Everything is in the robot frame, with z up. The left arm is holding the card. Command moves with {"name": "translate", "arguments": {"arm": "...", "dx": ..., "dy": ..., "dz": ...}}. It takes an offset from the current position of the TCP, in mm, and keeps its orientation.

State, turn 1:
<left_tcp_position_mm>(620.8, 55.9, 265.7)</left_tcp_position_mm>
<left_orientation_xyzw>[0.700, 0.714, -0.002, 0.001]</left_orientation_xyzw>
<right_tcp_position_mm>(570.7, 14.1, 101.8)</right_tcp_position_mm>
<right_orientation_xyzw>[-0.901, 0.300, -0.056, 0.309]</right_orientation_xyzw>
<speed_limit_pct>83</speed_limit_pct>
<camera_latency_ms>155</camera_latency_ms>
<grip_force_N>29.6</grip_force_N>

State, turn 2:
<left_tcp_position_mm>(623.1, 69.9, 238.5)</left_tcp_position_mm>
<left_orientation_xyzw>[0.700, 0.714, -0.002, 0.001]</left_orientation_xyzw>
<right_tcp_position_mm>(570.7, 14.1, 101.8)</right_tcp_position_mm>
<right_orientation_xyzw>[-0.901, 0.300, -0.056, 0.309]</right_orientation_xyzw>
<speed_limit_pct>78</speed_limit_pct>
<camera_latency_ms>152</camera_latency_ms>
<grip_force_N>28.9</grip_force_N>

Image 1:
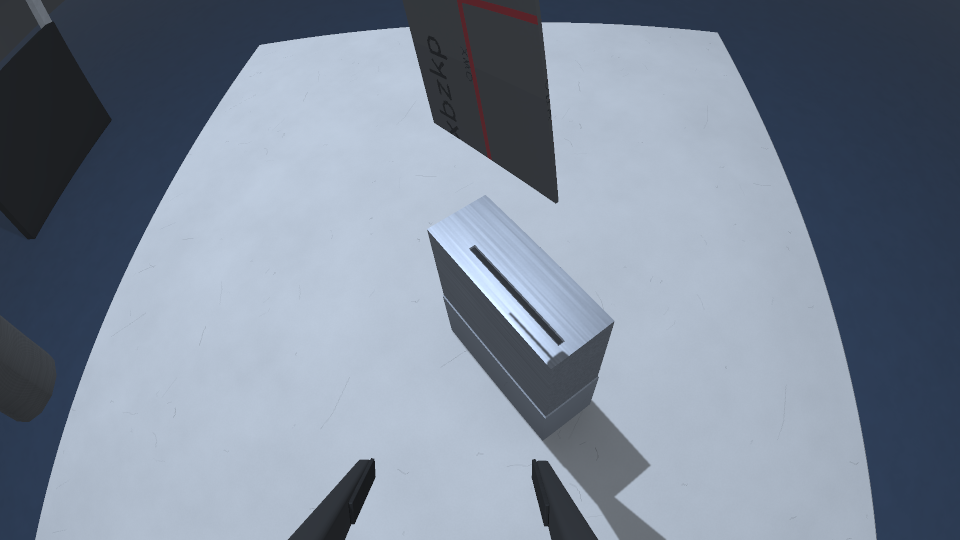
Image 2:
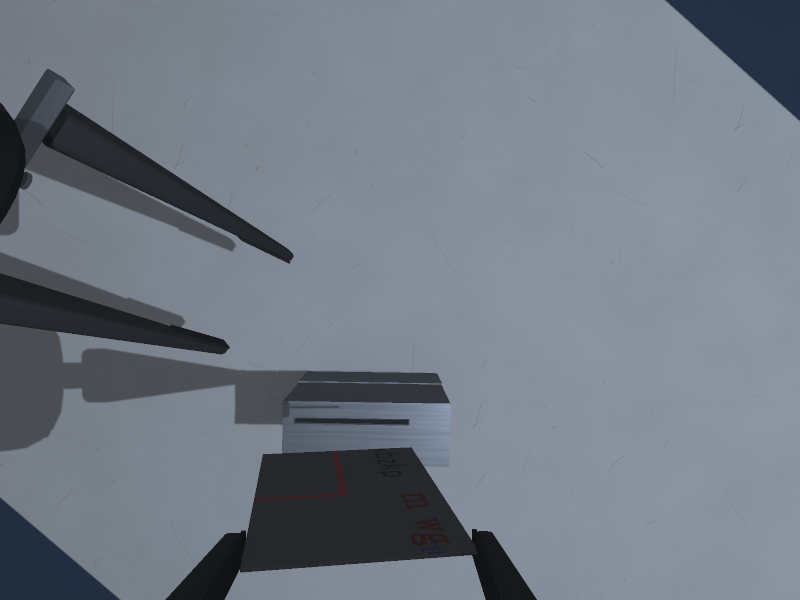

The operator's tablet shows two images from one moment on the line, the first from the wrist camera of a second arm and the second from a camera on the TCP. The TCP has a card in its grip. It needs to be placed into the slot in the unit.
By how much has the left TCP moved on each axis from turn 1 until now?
(2.3, 14.0, -27.2)
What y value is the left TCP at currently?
69.9 mm
